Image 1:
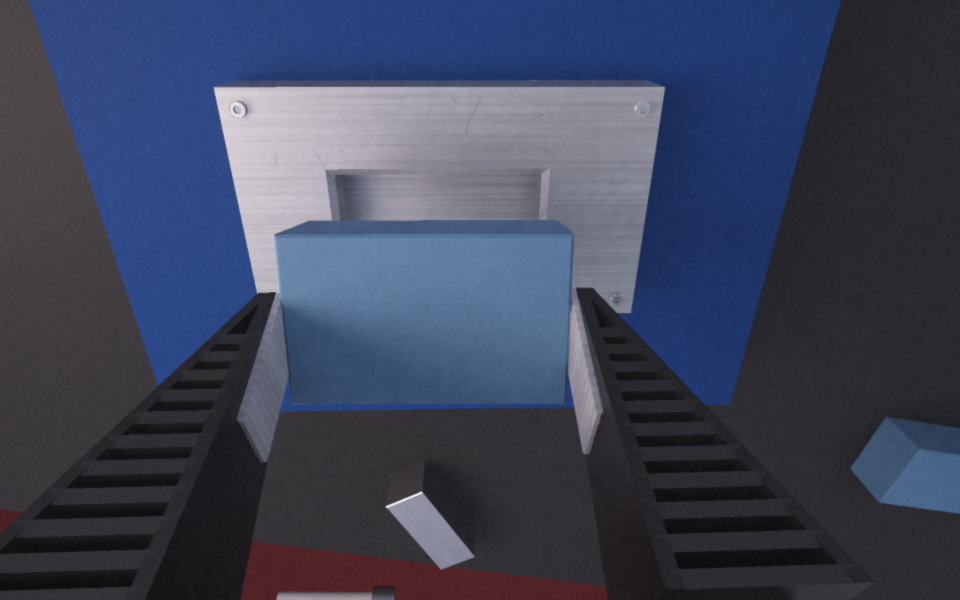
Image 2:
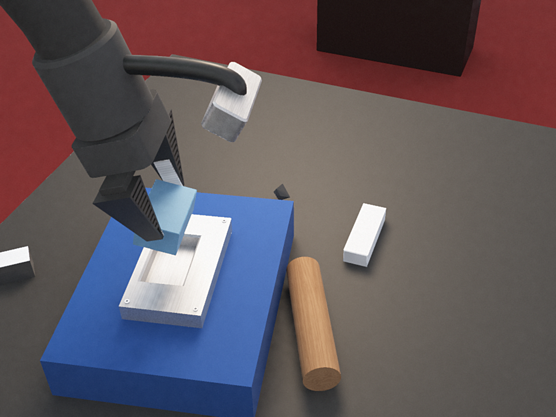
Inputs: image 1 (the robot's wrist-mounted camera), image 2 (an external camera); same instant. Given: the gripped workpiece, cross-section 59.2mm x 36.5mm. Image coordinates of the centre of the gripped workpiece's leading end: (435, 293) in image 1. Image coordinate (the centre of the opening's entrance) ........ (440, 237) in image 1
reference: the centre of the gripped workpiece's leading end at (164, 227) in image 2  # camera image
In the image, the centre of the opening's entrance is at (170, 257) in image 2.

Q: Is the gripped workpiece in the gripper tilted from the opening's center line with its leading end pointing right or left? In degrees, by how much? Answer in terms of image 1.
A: Right, 3°
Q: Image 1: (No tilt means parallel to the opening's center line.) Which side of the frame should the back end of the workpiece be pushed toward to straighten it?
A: Right
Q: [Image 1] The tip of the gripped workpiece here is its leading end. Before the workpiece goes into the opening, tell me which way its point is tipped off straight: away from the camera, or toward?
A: Away
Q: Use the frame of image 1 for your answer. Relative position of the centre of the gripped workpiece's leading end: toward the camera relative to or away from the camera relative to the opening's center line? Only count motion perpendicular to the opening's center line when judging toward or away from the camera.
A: Away
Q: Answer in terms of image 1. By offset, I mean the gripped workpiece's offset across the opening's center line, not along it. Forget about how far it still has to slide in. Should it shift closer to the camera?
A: Yes
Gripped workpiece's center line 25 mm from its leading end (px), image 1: (426, 323)
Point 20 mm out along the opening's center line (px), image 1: (437, 263)
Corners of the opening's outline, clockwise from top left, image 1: (333, 176), (542, 175), (535, 291), (347, 293)
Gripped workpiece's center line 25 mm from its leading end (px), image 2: (167, 205)
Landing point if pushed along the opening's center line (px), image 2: (168, 257)
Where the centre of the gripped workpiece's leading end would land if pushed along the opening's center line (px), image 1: (440, 241)
